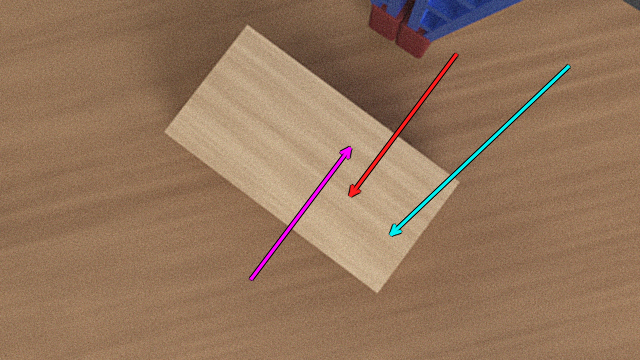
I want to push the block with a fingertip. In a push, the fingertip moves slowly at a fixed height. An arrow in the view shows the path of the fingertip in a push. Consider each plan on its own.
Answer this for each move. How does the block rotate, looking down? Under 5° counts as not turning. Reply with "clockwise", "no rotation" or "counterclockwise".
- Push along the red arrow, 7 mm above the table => clockwise
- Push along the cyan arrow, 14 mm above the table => clockwise
